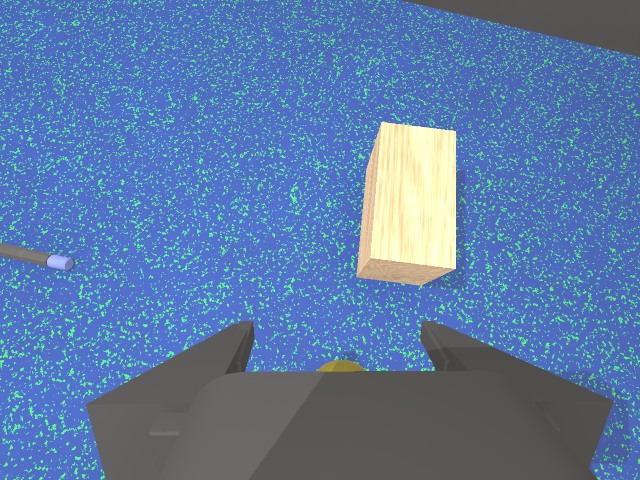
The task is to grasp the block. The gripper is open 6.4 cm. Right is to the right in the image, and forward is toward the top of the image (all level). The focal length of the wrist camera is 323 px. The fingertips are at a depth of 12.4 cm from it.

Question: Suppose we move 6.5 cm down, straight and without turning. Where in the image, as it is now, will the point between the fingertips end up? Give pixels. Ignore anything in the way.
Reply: [329, 332]

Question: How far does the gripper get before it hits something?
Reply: All the way

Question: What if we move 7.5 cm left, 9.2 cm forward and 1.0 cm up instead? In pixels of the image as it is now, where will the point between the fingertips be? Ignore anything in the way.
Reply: [163, 109]

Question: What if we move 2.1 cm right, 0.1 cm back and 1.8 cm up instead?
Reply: [406, 331]
